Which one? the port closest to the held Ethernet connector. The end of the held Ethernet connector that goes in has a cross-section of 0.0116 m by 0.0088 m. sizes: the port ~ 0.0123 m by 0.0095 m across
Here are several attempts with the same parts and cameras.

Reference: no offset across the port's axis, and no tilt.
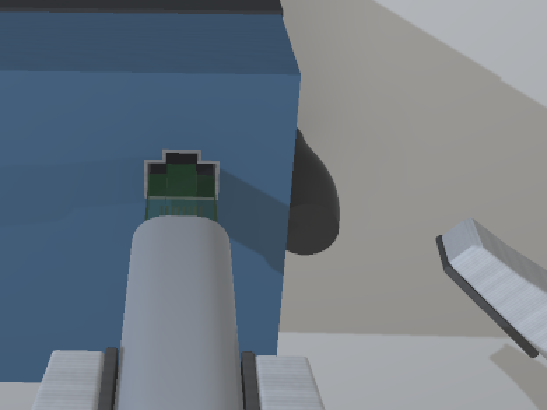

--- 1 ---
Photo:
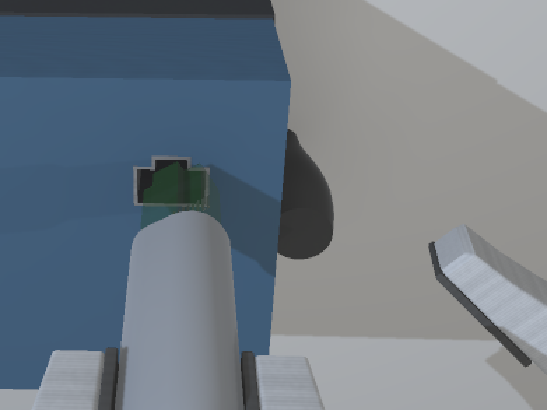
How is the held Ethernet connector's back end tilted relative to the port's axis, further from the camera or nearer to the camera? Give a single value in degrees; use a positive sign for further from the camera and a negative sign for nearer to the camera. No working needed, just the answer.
0

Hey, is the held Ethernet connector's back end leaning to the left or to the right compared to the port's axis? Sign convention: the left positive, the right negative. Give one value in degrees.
0

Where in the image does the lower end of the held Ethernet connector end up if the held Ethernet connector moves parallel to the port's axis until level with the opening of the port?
[181, 184]

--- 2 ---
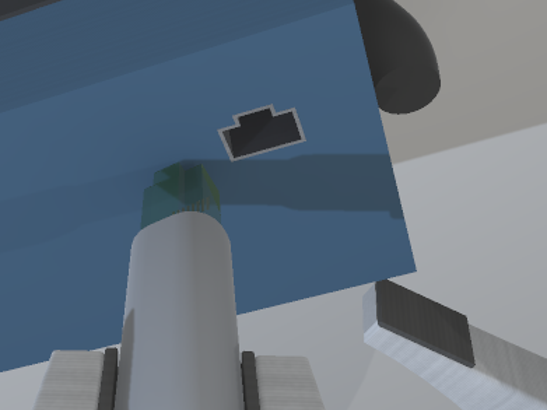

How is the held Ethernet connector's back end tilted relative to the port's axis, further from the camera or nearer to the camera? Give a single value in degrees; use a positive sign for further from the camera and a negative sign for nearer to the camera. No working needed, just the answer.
-15

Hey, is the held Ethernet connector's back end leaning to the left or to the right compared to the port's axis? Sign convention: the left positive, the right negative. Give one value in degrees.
3

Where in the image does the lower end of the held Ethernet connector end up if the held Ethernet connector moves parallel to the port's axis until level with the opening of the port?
[180, 181]

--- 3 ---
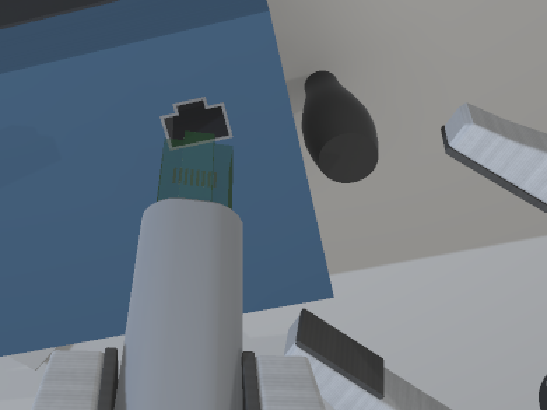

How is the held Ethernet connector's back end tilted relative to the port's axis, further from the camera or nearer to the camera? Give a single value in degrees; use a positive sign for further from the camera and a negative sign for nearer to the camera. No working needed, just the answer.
12

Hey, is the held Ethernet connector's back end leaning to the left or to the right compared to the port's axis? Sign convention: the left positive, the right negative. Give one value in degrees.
4

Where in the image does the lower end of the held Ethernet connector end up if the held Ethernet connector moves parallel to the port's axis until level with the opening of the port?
[195, 87]

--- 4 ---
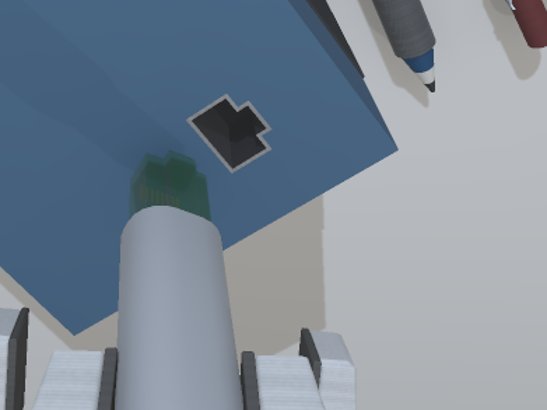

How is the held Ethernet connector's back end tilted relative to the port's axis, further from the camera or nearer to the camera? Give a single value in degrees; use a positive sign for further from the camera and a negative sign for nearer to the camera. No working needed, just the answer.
4

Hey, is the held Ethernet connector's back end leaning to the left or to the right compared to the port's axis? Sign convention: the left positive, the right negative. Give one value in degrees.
-3

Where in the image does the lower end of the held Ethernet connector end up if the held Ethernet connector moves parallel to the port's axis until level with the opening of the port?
[168, 172]

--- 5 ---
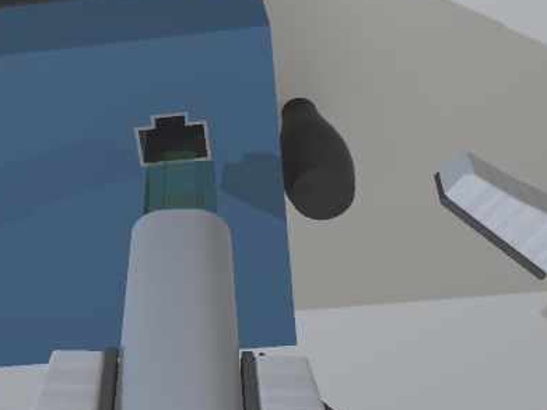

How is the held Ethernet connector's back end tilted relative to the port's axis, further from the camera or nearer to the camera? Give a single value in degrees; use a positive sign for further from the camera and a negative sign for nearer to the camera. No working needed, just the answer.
6

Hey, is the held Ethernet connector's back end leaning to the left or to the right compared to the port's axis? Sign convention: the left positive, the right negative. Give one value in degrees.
0

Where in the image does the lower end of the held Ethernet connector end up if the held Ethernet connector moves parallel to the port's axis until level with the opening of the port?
[182, 146]

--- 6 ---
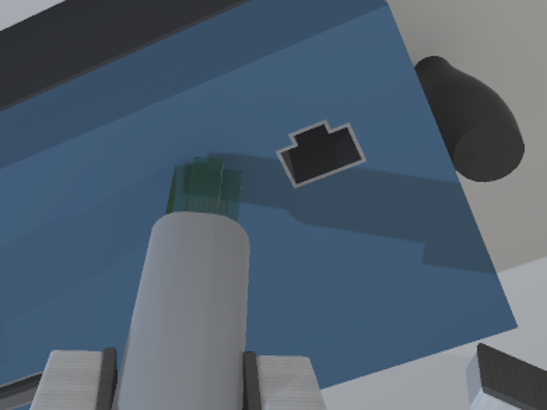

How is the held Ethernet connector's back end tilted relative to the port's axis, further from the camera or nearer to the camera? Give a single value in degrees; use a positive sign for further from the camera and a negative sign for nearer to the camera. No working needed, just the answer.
2

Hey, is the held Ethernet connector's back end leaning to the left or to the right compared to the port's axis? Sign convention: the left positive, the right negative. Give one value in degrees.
7

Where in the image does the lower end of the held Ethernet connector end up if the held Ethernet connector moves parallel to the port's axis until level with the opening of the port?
[207, 177]

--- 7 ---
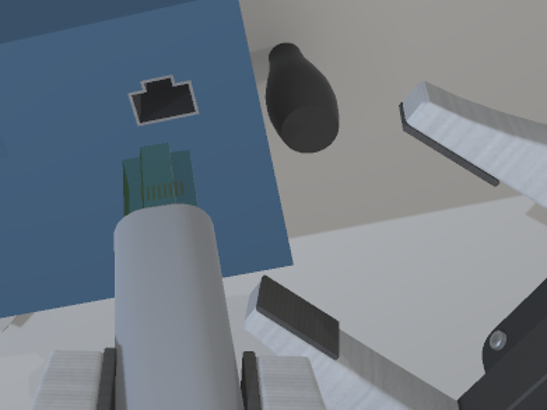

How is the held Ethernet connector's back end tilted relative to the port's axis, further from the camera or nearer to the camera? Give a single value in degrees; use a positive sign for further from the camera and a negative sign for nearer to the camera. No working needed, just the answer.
4

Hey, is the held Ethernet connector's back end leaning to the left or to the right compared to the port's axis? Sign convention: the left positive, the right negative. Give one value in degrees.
-3

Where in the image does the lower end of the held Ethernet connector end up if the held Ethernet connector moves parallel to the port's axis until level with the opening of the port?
[158, 85]
